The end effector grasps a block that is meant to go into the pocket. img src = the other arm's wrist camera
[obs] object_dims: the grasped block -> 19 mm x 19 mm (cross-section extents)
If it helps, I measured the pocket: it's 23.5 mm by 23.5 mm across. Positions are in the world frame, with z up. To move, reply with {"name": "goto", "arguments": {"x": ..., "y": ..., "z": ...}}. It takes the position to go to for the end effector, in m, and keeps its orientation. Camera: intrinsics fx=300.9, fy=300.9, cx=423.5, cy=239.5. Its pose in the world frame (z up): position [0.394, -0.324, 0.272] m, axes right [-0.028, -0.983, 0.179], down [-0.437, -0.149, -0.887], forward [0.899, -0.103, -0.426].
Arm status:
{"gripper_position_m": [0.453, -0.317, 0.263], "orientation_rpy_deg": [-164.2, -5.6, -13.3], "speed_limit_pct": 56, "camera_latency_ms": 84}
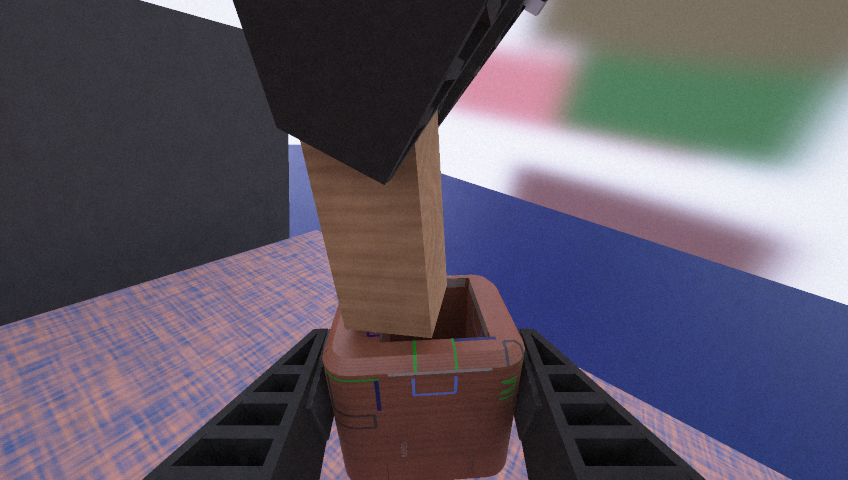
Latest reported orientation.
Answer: [-164.2, -5.6, -13.3]
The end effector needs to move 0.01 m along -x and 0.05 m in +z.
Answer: {"name": "goto", "arguments": {"x": 0.443, "y": -0.317, "z": 0.313}}
